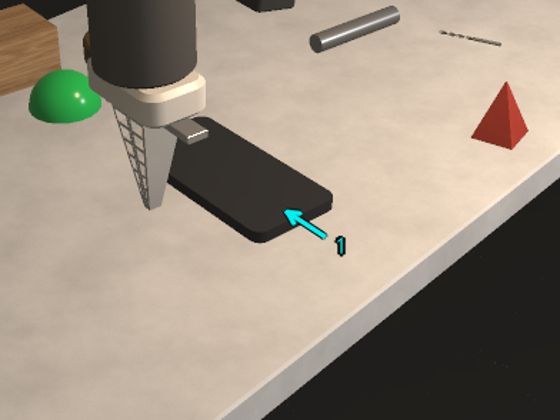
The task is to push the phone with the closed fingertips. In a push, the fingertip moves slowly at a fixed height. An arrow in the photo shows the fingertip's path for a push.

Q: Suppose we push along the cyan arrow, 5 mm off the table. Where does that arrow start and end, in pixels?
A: From (324, 235) to (287, 211)

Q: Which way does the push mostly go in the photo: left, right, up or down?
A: left

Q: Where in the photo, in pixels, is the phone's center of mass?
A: (228, 174)

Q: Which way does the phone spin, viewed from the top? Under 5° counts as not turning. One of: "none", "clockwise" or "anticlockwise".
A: none
